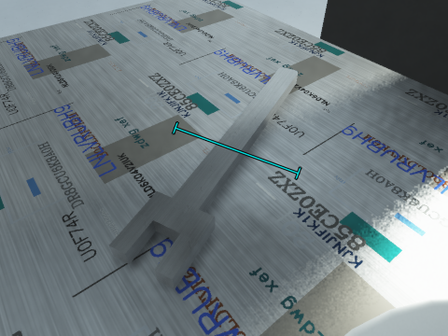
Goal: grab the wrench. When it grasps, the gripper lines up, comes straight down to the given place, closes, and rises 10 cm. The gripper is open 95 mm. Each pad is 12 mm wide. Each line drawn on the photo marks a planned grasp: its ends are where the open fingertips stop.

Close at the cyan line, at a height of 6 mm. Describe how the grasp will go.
It's held firmly, and lifts cleanly.
